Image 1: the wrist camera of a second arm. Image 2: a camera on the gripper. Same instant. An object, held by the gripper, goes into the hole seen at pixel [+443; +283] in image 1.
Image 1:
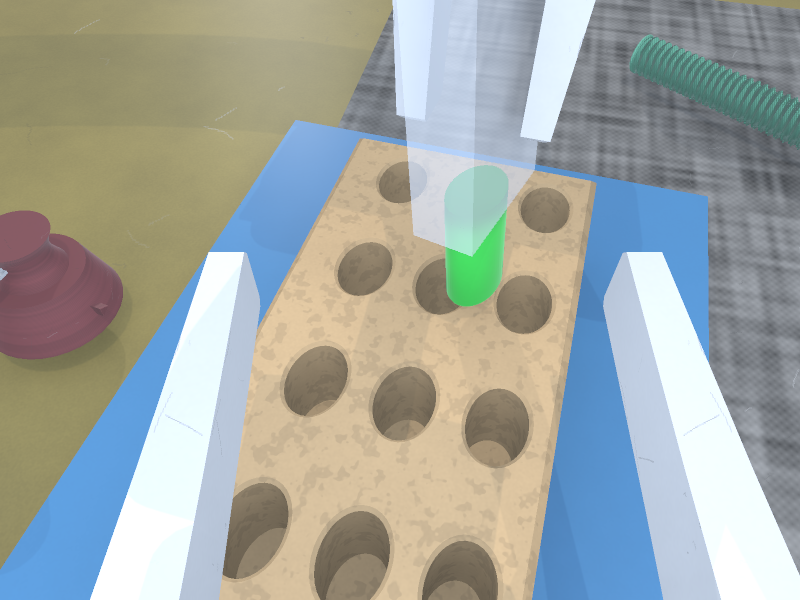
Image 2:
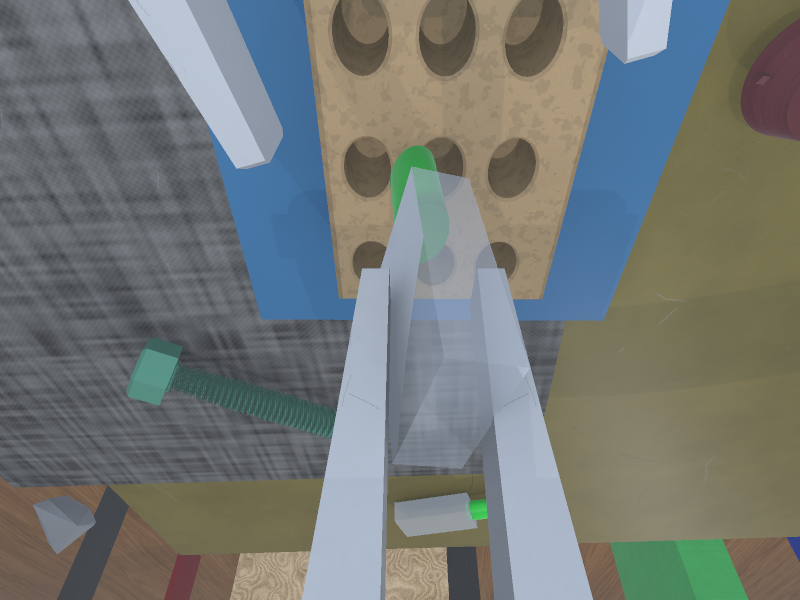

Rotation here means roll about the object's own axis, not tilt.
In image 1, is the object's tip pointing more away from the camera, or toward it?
away
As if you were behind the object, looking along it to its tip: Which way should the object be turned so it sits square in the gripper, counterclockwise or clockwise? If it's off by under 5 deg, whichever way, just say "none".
counterclockwise
